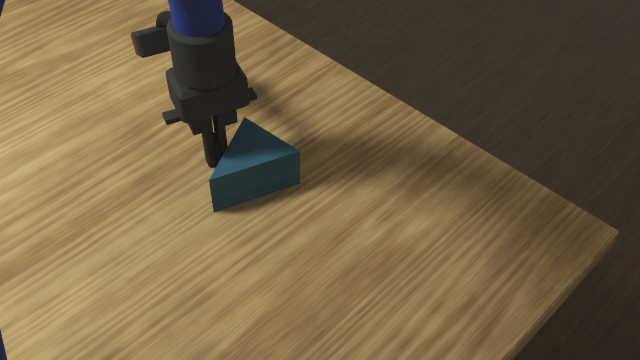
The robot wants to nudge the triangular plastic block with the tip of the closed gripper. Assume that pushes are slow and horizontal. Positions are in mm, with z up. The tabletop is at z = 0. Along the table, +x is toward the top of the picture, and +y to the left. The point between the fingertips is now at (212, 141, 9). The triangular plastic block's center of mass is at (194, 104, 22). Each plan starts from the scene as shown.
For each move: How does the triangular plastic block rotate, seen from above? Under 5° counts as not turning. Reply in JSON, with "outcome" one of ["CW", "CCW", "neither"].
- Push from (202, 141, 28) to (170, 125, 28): {"outcome": "CCW"}
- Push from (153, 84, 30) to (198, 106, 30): {"outcome": "neither"}
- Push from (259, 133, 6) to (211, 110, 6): {"outcome": "CW"}
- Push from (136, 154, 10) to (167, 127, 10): {"outcome": "neither"}
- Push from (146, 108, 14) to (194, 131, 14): {"outcome": "CW"}
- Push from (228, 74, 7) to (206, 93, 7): {"outcome": "neither"}
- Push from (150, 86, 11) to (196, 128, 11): {"outcome": "CW"}
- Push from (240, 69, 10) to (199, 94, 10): {"outcome": "CW"}
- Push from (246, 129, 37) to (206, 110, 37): {"outcome": "CW"}
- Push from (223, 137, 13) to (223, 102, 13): {"outcome": "CW"}
